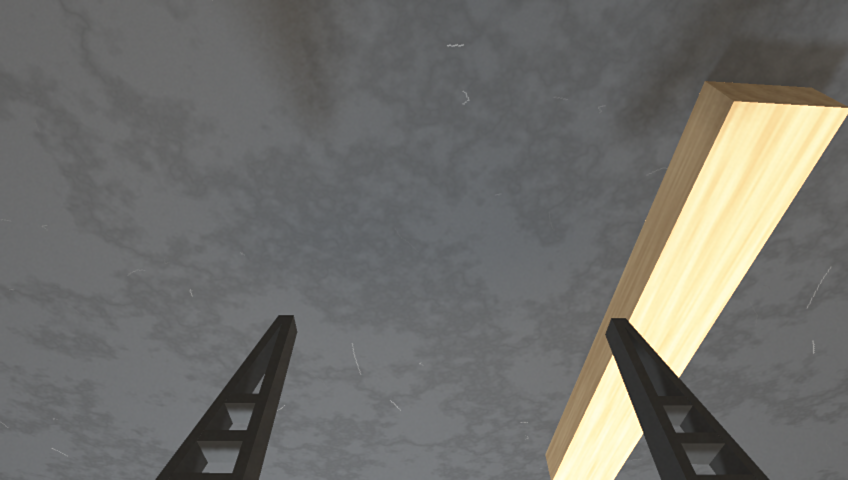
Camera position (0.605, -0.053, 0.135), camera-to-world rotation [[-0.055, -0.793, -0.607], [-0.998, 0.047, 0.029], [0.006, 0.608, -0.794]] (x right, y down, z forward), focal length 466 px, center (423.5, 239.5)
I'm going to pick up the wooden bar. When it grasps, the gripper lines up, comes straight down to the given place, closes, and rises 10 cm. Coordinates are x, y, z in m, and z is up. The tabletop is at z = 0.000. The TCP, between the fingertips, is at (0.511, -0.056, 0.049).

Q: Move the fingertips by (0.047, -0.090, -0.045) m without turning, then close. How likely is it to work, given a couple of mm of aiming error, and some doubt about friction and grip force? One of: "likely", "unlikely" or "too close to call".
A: too close to call

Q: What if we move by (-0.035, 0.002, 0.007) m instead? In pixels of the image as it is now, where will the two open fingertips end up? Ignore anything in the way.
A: (310, 420) and (587, 421)

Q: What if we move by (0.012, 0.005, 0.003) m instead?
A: (260, 301) and (599, 304)
